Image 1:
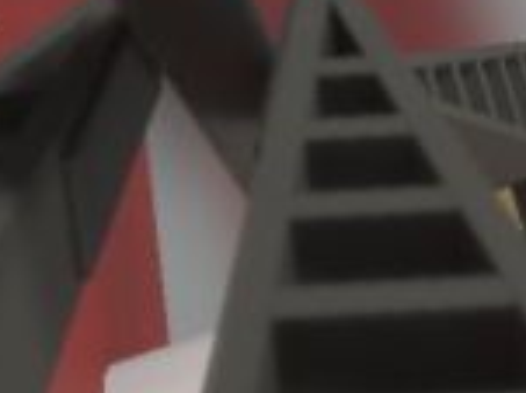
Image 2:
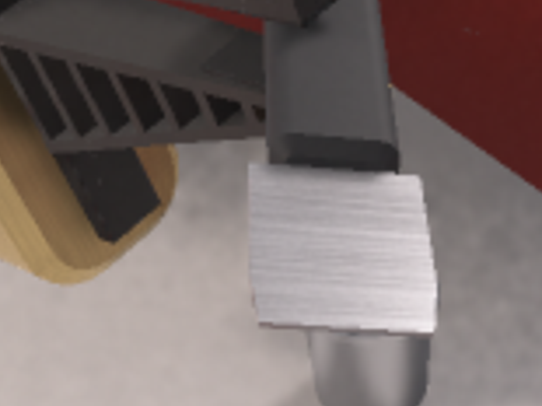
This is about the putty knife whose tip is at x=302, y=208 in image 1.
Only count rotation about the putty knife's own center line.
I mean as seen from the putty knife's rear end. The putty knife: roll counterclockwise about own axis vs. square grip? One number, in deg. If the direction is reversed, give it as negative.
24
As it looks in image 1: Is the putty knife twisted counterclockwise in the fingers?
yes
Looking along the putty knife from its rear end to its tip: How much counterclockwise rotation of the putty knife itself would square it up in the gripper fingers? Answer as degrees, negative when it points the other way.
-24
